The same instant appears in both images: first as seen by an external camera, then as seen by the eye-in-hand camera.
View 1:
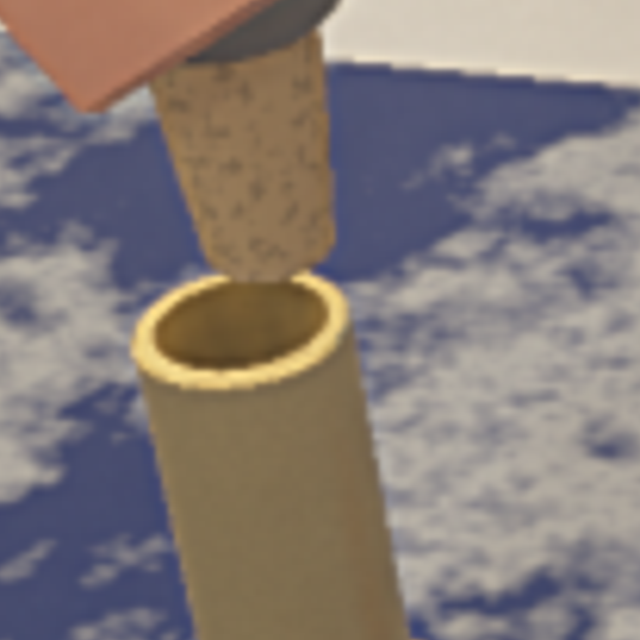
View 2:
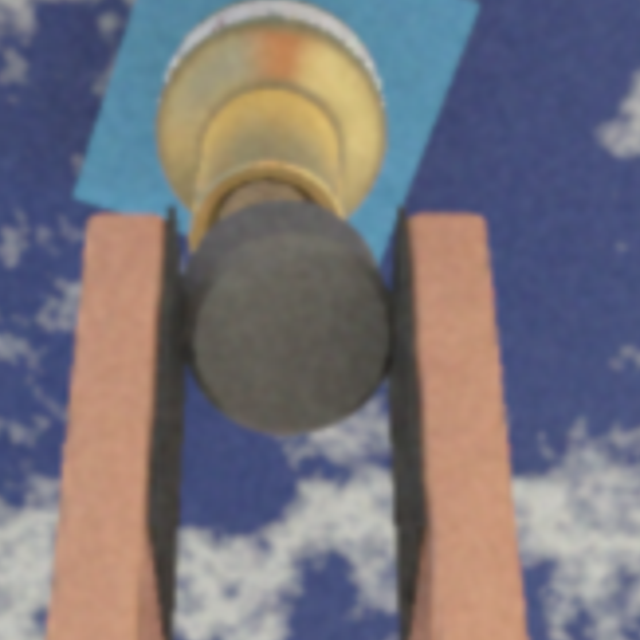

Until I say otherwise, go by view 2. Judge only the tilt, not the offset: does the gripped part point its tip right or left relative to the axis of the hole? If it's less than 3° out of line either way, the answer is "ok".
Left
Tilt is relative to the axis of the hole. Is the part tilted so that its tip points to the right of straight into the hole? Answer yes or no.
no
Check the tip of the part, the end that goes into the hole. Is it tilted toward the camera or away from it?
Away from it
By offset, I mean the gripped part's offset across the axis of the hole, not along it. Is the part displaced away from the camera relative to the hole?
No
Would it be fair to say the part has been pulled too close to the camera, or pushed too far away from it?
pulled
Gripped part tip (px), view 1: [269, 244]
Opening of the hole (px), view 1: [240, 323]
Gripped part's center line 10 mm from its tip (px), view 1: [249, 139]
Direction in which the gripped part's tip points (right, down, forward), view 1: [0.04, 0.75, 0.66]
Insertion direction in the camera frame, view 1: [0.06, 0.80, 0.60]
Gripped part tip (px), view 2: [265, 227]
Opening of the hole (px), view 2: [267, 238]
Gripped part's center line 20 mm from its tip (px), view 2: [279, 286]
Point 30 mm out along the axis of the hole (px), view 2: [264, 336]
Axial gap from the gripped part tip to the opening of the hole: 0.0072 m
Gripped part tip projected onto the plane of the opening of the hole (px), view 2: [266, 208]
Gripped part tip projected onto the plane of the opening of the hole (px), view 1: [284, 321]
